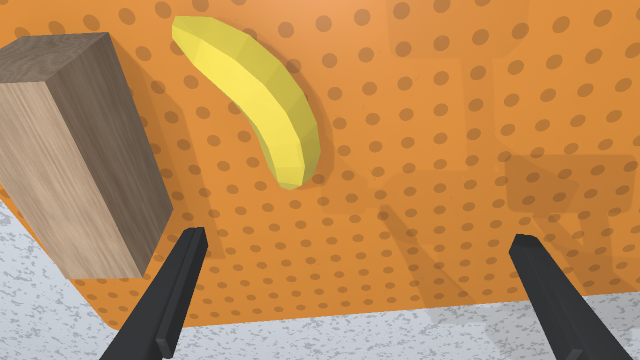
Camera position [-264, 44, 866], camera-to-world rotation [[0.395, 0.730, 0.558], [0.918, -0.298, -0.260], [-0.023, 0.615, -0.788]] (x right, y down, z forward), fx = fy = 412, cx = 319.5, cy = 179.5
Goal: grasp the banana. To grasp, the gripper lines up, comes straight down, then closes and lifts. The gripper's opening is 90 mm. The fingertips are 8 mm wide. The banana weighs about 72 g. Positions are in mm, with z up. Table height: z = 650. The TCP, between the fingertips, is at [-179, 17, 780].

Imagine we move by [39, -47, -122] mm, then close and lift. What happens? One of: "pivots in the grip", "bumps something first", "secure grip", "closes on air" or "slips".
secure grip
